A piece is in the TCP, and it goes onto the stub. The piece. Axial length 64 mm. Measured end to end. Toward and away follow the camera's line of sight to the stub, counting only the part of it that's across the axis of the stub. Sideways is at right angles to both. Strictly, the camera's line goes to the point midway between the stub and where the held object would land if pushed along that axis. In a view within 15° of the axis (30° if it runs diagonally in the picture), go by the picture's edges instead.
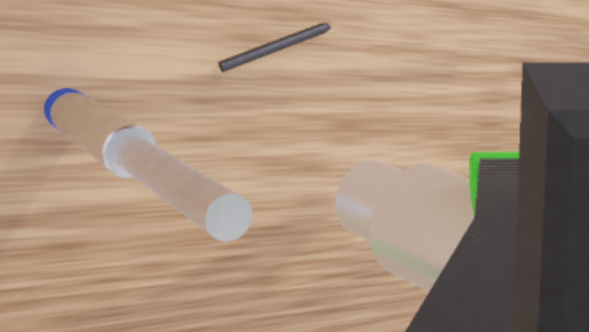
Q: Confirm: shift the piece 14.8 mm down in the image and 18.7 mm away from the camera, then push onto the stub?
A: Not yet. That move goes the wrong way. Swing the piece's back end 8 deg toward the camera, pivoting on its leading end. Shift the piece 14.8 mm down in the image and 18.7 mm toward the camera. Then push it straight on.

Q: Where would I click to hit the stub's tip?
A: (229, 217)

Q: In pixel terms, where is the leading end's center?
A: (365, 196)

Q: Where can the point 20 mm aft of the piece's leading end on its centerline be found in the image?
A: (437, 229)

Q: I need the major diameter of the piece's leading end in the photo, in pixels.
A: 76 px

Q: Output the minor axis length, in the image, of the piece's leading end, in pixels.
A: 57 px

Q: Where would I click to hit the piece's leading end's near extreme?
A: (340, 181)

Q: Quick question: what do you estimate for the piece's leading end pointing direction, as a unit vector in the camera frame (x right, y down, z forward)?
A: [-0.65, -0.23, 0.72]

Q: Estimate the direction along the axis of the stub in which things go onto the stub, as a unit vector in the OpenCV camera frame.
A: [-0.56, -0.17, 0.81]

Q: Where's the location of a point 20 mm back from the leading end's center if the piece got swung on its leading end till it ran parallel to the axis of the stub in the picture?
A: (426, 223)

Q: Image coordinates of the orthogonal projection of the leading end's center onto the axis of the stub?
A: (243, 227)

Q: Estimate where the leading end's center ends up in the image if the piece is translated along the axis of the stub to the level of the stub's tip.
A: (348, 188)
